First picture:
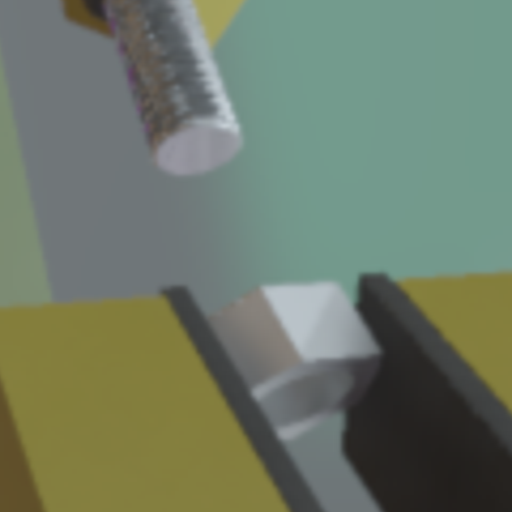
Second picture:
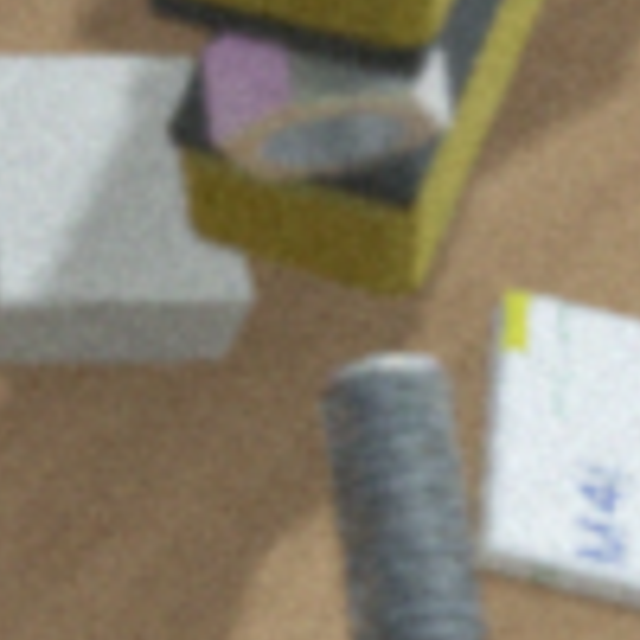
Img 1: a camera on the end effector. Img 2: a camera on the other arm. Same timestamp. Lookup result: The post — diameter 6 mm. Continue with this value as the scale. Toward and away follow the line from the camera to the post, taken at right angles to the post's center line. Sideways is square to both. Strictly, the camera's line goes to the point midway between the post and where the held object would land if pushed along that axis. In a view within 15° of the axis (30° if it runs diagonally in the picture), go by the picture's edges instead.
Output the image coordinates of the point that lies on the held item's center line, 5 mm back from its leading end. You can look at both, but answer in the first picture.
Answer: (296, 400)
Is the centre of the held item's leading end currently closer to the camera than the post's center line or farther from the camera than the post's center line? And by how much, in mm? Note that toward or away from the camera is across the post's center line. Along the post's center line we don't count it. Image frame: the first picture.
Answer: farther, 0.7 mm
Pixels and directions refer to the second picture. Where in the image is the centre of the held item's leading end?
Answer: (332, 140)
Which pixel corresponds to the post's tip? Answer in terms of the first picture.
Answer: (197, 150)
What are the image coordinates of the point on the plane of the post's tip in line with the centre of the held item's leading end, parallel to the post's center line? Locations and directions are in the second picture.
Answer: (366, 384)
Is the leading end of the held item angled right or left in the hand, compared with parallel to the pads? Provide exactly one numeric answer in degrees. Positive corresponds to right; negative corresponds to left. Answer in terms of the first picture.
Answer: -10.7
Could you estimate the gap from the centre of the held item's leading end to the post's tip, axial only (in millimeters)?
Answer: 12.9 mm
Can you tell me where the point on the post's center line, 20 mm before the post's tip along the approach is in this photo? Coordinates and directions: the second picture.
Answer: (329, 14)
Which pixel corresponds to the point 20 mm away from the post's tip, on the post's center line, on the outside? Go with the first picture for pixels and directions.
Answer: (293, 431)
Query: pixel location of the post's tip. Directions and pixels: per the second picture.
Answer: (382, 383)
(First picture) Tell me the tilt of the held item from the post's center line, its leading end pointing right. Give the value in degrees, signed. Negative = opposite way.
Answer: -10.0
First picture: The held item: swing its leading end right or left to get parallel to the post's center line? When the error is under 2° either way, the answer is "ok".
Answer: right
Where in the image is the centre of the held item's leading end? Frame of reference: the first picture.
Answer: (254, 326)
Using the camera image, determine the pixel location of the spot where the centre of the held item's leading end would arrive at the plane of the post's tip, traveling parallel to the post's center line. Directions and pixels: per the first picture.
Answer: (197, 156)
